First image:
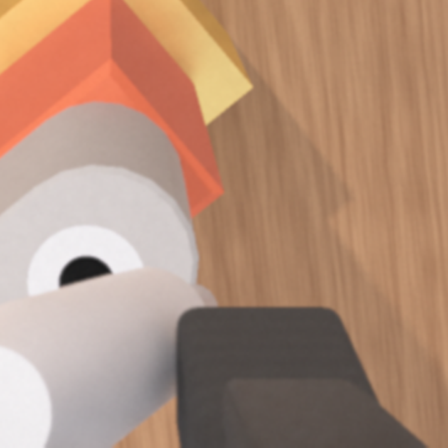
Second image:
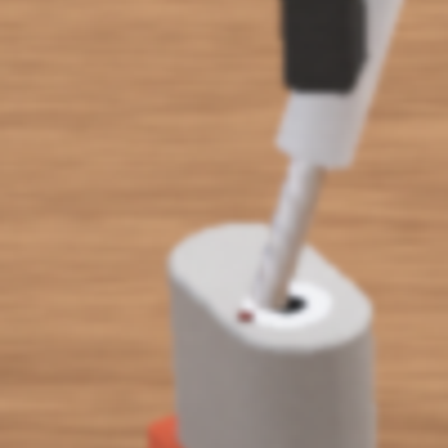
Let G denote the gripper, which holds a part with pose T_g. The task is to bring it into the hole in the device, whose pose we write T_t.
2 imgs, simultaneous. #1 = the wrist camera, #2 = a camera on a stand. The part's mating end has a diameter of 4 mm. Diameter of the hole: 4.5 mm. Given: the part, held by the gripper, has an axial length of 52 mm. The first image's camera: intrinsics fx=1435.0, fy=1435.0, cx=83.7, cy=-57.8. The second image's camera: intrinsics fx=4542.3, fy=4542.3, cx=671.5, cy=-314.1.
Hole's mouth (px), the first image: (86, 282)
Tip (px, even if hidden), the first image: (193, 310)
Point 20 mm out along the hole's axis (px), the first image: (82, 390)
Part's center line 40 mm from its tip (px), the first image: (61, 375)
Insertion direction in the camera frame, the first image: [0.02, -0.12, 0.99]
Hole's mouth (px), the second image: (287, 305)
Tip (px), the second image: (265, 306)
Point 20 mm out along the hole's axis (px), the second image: (280, 142)
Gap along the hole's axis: 5 mm
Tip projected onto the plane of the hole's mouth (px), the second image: (267, 343)
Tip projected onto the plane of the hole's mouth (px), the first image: (190, 288)
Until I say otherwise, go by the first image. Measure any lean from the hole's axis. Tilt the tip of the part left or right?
Left
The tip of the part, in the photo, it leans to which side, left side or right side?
right
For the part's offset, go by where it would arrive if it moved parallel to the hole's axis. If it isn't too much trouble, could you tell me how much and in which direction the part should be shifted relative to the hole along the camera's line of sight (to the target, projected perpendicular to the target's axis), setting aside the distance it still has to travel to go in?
1 mm toward the camera
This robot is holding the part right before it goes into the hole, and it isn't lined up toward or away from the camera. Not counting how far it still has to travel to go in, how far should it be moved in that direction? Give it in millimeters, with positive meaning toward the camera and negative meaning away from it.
+1 mm
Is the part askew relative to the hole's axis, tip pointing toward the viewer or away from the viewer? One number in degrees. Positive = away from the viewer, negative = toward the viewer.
17
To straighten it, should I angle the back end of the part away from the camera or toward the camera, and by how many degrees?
Away from the camera, 17 degrees
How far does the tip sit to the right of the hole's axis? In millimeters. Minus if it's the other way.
8
